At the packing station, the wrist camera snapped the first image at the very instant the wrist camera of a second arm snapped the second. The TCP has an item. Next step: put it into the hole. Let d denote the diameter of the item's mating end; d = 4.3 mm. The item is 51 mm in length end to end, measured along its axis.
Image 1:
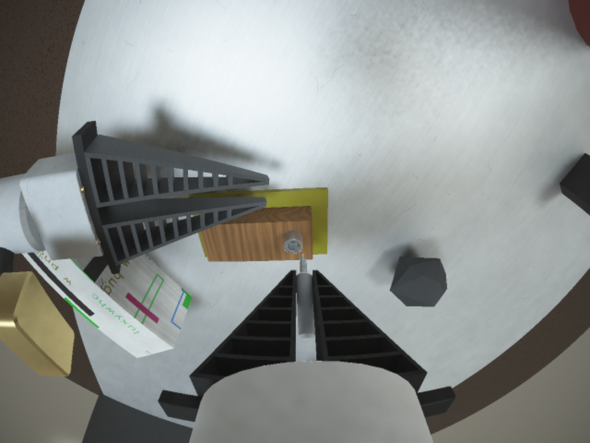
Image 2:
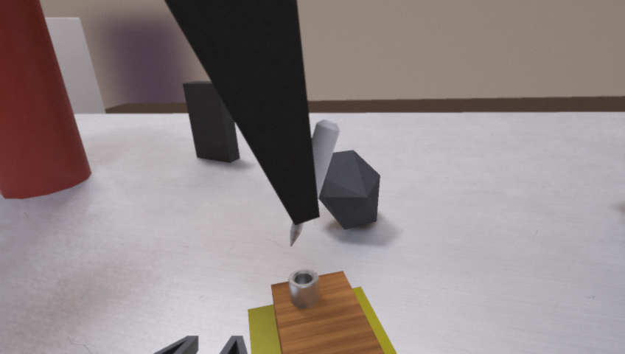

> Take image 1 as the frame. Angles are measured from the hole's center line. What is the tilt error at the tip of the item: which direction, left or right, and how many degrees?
Left, 3°
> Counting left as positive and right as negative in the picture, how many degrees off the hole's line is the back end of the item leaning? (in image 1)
-3°
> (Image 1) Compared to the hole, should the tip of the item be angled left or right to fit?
Right.
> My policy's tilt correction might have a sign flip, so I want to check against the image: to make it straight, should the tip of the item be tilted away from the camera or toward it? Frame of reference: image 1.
The tip should be tilted away from the camera.
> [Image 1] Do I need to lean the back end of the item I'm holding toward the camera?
Yes.
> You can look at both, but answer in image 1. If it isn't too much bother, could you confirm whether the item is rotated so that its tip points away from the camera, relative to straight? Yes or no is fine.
No
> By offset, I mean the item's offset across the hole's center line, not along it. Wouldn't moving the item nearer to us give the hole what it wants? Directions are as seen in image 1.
No
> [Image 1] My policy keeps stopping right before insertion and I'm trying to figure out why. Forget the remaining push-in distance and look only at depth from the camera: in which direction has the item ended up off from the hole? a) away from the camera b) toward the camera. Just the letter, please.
b
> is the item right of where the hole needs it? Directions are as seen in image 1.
yes
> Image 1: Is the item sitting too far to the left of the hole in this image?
No
